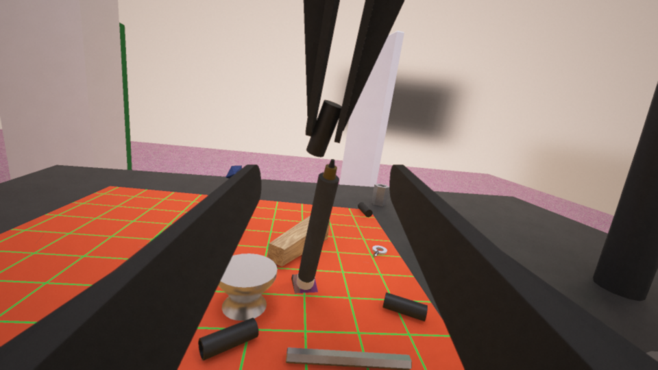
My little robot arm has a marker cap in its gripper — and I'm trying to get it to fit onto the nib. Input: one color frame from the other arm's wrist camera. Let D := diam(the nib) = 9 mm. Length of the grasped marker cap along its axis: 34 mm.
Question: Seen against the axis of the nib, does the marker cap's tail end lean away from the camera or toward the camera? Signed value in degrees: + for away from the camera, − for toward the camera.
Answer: 4
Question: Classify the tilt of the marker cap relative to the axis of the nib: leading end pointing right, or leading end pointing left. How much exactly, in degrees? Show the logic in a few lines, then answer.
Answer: Leading end at [314, 152]
30 mm back along its center line: [331, 110]
If it were straight, that would be at [323, 108]
The difference has a component of 7.9 px right
At about 1.63 px/mm, that's 7.9 / 1.63 = 4.8 mm
Its tail end leans asin(4.8 / 30) = 9° that way, so its leading end points left
So: left, 9 degrees
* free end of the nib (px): [333, 159]
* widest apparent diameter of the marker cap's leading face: 19 px
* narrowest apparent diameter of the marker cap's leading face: 7 px
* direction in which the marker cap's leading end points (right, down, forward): [-0.36, 0.83, 0.42]
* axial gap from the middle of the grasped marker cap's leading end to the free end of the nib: 2.6 mm
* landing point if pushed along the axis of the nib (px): [314, 156]
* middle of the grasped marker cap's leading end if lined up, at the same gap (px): [333, 156]
